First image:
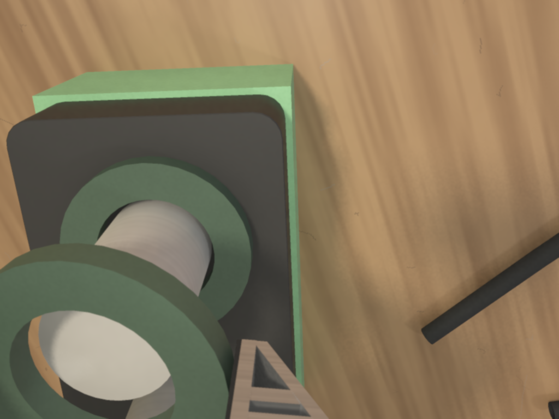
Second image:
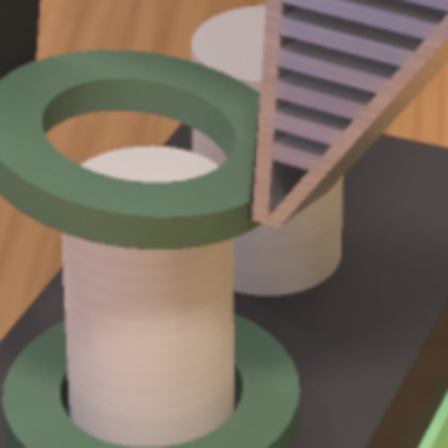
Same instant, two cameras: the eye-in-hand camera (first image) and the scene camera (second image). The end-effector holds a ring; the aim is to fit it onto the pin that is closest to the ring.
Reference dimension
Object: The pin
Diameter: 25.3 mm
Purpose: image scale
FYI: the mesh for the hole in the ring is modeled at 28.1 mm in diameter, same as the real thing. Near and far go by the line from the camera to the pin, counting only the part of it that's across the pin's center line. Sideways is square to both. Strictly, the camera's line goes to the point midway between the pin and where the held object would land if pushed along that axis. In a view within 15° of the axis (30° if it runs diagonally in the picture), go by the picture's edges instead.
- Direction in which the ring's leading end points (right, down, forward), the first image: [0.16, -0.43, 0.89]

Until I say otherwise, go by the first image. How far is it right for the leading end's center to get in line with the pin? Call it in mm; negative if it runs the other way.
-1
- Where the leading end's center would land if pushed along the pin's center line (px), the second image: (135, 192)
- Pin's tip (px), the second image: (146, 192)

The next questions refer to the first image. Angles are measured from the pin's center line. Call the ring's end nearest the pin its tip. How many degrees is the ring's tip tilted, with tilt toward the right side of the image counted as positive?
4°

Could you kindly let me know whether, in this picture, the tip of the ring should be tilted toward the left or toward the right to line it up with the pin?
The tip should be tilted toward the left.
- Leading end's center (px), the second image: (134, 161)
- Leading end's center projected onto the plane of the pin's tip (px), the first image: (115, 340)
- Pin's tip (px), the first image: (108, 343)
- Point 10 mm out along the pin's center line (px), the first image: (89, 379)

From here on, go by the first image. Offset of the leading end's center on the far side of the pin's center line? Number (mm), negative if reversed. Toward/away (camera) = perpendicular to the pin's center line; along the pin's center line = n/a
-1

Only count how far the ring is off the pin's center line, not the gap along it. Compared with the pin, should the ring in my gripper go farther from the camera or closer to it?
It should go farther from the camera.
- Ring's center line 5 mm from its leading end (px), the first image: (93, 379)
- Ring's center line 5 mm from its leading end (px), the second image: (138, 132)
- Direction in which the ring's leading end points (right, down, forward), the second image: [-0.16, 0.88, 0.45]
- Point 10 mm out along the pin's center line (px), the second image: (145, 134)

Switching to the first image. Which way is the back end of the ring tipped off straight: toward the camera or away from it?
The back end is tipped away from the camera.

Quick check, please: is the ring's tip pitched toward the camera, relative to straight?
Yes
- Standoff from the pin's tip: 5 mm
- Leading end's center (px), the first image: (106, 359)

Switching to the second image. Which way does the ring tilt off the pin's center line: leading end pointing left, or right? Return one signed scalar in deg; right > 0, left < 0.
-8

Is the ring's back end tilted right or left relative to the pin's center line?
Right
